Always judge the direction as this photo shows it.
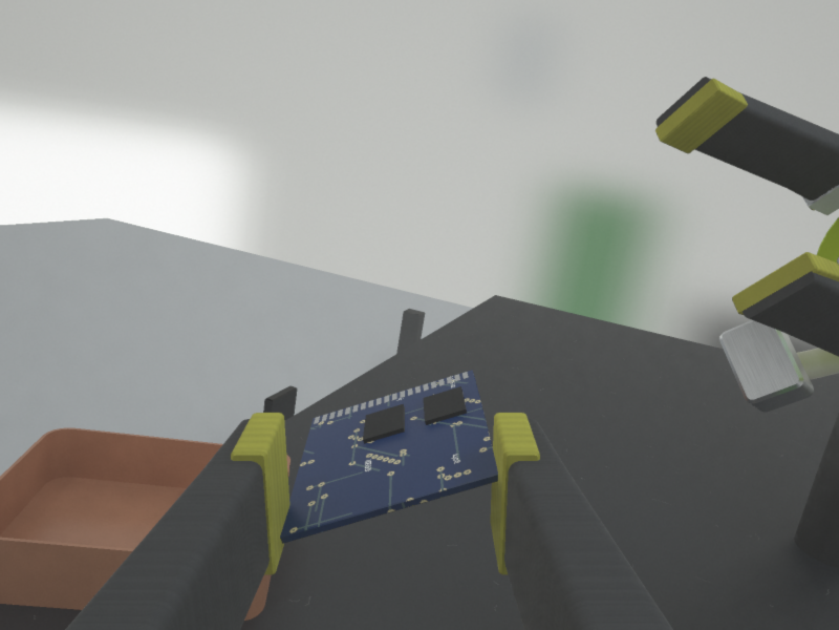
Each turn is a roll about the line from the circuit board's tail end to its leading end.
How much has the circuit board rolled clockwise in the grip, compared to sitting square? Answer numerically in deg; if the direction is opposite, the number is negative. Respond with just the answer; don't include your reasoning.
-18
